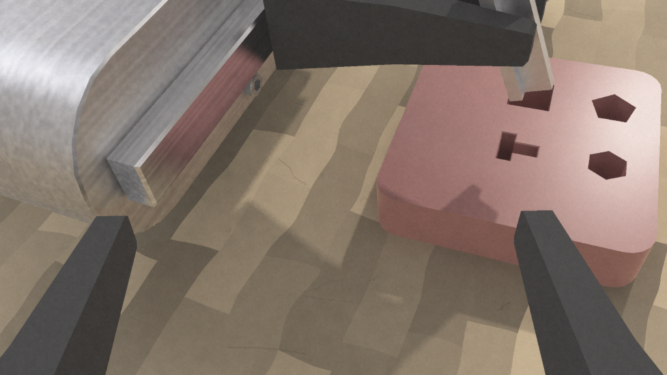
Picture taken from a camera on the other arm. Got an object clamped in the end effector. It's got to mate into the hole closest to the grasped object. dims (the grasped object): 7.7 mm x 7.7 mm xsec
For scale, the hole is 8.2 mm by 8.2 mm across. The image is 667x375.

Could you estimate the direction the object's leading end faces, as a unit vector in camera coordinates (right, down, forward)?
[0.41, 0.67, 0.61]
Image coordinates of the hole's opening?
[518, 148]
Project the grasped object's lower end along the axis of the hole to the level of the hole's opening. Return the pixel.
[520, 144]
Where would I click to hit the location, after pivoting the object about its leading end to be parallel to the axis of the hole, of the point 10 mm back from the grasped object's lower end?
[542, 46]
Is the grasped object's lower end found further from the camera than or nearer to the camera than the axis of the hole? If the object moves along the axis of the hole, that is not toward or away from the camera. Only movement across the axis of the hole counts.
further
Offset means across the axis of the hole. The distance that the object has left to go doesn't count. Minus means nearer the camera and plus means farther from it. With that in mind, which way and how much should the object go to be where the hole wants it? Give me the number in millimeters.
-1 mm
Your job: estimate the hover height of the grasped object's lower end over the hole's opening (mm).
16
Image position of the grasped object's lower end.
[533, 88]
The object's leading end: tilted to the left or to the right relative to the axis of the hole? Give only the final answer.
right
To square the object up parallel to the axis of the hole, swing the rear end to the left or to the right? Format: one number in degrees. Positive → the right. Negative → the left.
21.2
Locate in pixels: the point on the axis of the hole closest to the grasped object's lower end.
[530, 91]
